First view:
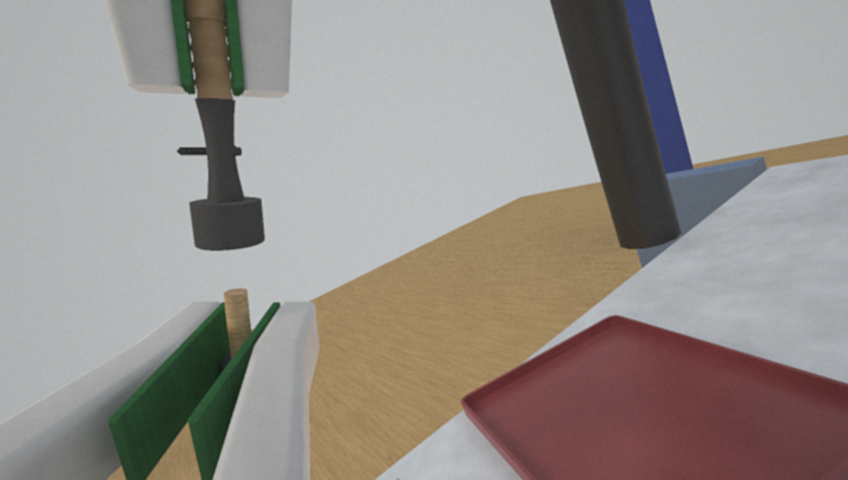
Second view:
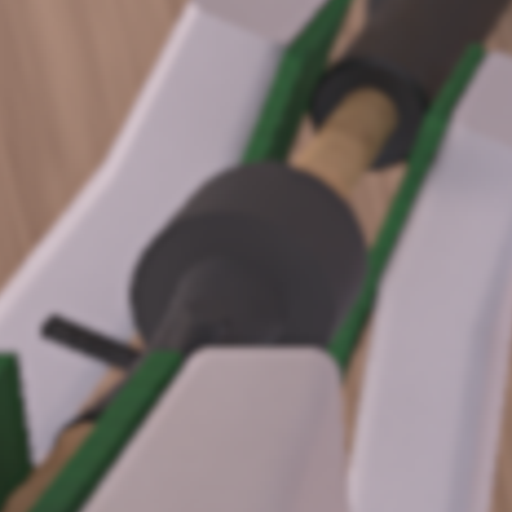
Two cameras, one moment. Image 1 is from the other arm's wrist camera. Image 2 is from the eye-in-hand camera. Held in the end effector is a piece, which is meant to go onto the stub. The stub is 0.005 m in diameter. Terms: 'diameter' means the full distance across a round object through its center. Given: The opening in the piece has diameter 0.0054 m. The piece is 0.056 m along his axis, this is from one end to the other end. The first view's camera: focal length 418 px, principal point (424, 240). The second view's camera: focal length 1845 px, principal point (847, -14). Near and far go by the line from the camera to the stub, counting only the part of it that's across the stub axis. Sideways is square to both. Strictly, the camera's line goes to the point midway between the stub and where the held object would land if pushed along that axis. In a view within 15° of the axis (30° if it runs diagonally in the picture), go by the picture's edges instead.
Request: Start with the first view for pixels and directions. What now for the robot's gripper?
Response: It's lined up and straight, so slide it straight on.
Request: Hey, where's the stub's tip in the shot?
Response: (235, 291)
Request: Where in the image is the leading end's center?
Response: (231, 243)
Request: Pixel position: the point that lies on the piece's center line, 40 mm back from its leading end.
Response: (209, 50)
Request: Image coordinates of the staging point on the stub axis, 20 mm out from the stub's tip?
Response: (226, 205)
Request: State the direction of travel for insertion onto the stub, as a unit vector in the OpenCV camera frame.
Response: [0.00, 0.97, 0.23]
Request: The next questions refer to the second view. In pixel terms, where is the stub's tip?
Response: (314, 189)
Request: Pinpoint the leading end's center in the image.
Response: (273, 249)
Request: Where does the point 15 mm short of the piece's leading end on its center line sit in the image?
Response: (204, 343)
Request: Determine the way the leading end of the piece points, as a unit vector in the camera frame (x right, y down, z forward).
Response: [0.01, -0.28, 0.96]
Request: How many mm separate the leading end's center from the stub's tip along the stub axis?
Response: 11.5 mm
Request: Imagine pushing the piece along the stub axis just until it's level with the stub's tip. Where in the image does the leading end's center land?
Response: (316, 189)
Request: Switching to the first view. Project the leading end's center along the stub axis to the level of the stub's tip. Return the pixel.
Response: (236, 291)
